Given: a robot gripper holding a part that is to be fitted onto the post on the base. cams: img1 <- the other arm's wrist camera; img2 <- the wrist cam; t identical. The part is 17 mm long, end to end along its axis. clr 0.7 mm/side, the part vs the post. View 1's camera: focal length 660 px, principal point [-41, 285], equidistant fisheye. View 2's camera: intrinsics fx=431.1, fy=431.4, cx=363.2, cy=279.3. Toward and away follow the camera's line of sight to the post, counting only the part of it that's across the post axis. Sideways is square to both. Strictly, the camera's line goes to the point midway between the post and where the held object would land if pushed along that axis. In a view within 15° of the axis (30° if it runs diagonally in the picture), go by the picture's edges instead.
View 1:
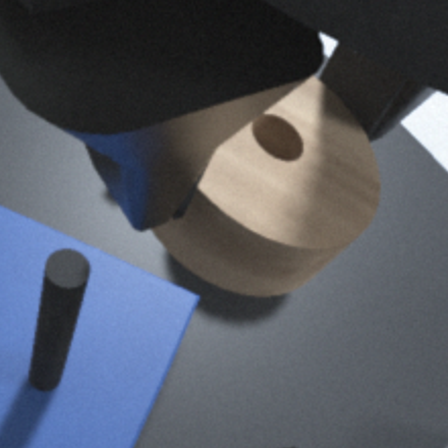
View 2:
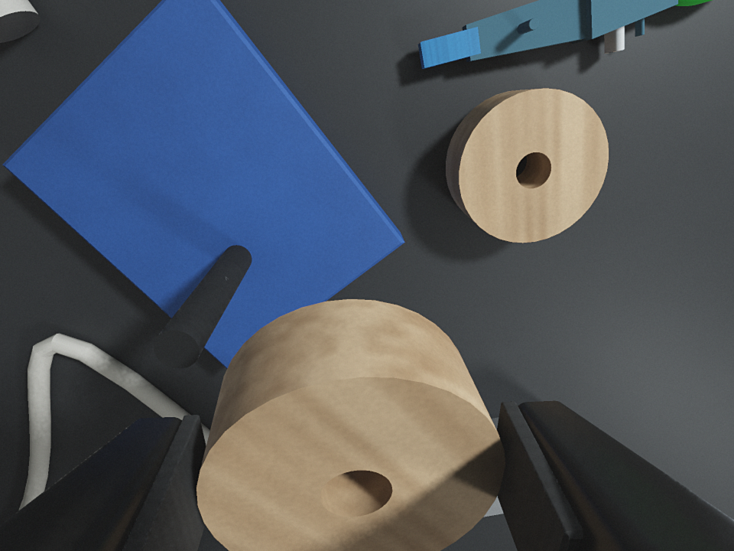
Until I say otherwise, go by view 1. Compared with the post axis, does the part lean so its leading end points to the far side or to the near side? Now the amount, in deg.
2 deg to the far side
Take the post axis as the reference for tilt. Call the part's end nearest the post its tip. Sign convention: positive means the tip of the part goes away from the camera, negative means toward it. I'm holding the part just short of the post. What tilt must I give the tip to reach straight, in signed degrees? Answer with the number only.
-2
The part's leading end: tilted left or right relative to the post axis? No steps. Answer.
Left
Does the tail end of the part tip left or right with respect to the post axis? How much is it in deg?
7 deg right
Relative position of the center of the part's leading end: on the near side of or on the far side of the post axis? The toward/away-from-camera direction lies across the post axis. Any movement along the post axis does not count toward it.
Far side
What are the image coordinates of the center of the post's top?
[67, 267]
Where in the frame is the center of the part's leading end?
[236, 193]
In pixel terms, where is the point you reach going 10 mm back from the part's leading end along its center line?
[260, 161]
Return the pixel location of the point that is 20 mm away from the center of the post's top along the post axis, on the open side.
[81, 198]
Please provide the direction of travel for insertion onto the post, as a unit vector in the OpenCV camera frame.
[0.03, 0.51, 0.86]
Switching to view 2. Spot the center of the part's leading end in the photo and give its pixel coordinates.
[346, 402]
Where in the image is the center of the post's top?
[176, 349]
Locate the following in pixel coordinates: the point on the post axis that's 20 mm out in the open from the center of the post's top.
[126, 424]
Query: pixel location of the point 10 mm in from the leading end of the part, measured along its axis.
[352, 452]
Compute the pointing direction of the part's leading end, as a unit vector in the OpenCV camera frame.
[-0.11, -0.48, 0.87]
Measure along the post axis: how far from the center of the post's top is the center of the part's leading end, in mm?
11.5 mm
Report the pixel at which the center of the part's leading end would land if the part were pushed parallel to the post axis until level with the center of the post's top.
[346, 363]
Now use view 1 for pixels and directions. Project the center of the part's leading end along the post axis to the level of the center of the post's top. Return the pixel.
[219, 230]
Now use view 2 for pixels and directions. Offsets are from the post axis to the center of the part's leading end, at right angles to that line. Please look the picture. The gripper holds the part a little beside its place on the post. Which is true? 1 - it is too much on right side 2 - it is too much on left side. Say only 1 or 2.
1
